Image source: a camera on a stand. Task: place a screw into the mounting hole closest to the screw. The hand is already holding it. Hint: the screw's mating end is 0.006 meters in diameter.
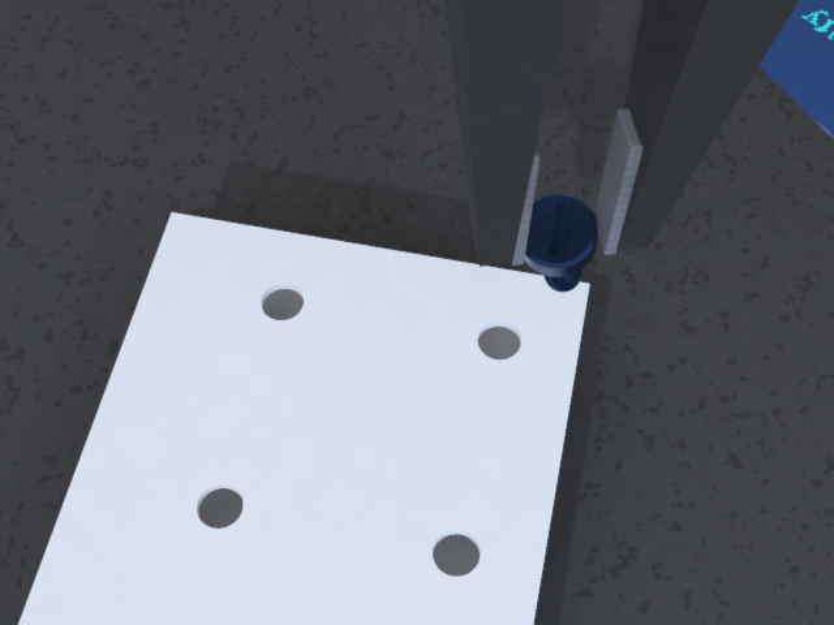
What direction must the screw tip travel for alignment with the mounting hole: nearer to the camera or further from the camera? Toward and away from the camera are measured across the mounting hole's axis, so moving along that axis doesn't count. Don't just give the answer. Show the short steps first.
Tip at (563, 275), mounting hole at (499, 340)
Gap along the axis ≈ 21.4 mm
Pushed straight in, it lands at (552, 338)
Its miss has a component of 8.4 px further from the camera
Scale that way ≈ 5.04 px/mm
Offset = 8.4 / 5.04 = 1.7 mm
=> nearer
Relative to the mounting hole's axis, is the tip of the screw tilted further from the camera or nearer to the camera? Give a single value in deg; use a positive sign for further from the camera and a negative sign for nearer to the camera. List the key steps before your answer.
If it were straight, the screw would be seen about 32° from end-on
It's seen about 17° from end-on
Its back end leans 32 - 17 = 15° nearer to the camera, so its tip points further from the camera
=> 15
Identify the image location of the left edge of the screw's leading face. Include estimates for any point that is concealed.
(544, 273)
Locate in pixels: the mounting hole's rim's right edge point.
(521, 343)
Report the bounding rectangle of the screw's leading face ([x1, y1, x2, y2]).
[544, 257, 581, 292]
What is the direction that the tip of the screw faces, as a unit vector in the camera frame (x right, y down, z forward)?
[0.16, 0.26, 0.95]
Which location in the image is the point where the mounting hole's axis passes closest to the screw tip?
(505, 276)
